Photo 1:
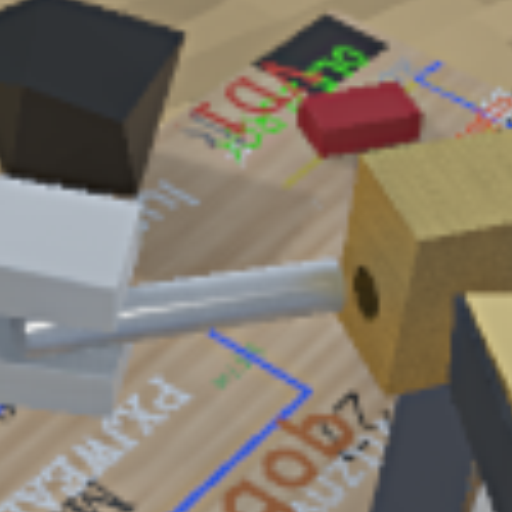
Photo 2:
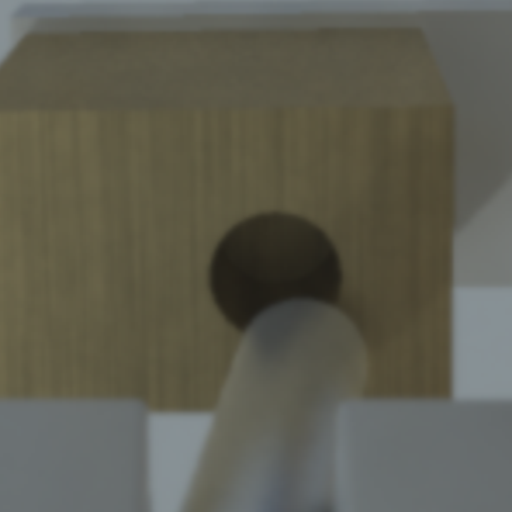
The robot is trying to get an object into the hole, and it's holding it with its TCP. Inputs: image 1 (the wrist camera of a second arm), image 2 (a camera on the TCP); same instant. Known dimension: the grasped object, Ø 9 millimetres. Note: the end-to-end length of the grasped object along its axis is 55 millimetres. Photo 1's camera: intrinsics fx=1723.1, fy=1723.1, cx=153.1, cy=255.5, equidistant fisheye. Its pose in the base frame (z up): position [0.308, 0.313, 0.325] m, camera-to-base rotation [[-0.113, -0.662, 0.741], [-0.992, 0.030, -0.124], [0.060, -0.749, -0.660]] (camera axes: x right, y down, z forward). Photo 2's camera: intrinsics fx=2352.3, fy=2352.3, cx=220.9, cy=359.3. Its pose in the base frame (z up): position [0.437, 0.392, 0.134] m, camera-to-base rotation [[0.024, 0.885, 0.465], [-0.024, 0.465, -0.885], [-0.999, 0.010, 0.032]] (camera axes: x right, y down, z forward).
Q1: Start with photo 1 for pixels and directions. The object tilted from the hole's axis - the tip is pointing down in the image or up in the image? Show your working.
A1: Tip at [333, 285]
50 mm back along its center line: [46, 326]
If it were straight, that would be at [44, 341]
The difference has a component of 14.2 px up in the image
At about 6.36 px/mm, that's 14.2 / 6.36 = 2.2 mm
Its back end leans asin(2.2 / 50) = 3° that way, so its tip points down in the image
So: down
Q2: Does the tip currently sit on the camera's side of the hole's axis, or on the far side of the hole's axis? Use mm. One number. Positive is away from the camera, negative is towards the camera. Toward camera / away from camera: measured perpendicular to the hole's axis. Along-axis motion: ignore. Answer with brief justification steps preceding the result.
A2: Photo 1: tip at [333, 285], hole at [366, 294]
Photo 2: tip at [302, 362], hole at [275, 276]
Let g be the gap along the axis, d the offset away from photo 1's camera, and s the offset downward in photo 1
s ≈ -2.6 mm
In photo 1 it looks 5.0 mm out along the axis: 0.92 g + 0.39 d = 5.0
In photo 2 it looks 2.0 mm across the axis (right is positive): 0.75 d + 0.67 s = 2.0
Solving: g = 3.3 mm, d = 5.0 mm
So: 5.0
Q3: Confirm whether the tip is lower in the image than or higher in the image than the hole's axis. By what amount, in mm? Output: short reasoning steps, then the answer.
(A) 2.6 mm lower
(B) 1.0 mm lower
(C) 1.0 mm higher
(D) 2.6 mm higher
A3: Tip at [333, 285], hole at [366, 294]
Gap along the axis ≈ 3.3 mm
Pushed straight in, it lands at [351, 281]
Its miss has a component of 15.5 px up in the image
Scale that way ≈ 6.03 px/mm
Offset = 15.5 / 6.03 = 2.6 mm
So: D
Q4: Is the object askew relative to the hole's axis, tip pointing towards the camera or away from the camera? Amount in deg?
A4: 3 deg away
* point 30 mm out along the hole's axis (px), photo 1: [195, 328]
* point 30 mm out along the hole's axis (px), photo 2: [272, 393]
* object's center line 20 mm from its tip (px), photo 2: [280, 445]
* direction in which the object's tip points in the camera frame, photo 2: [0.10, -0.25, 0.96]
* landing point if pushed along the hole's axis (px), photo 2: [302, 350]
